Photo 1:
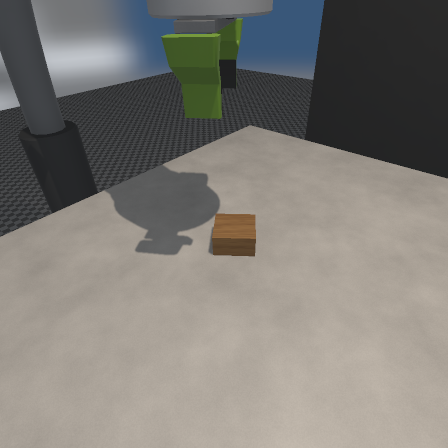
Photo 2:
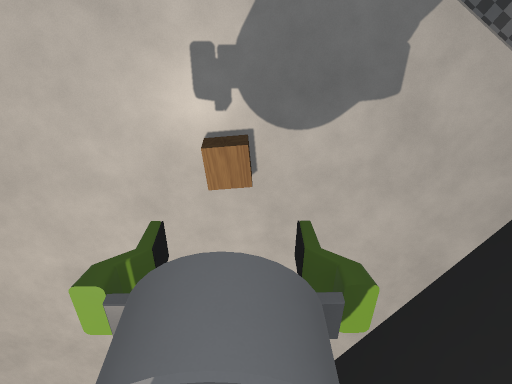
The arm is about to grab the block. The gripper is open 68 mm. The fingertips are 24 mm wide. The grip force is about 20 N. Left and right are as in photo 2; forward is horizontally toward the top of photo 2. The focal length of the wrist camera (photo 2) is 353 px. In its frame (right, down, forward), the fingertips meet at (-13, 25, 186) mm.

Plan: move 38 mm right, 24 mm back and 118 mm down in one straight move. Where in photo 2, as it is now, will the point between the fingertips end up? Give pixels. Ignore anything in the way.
(283, 171)

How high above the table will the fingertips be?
12 mm

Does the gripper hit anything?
Yes
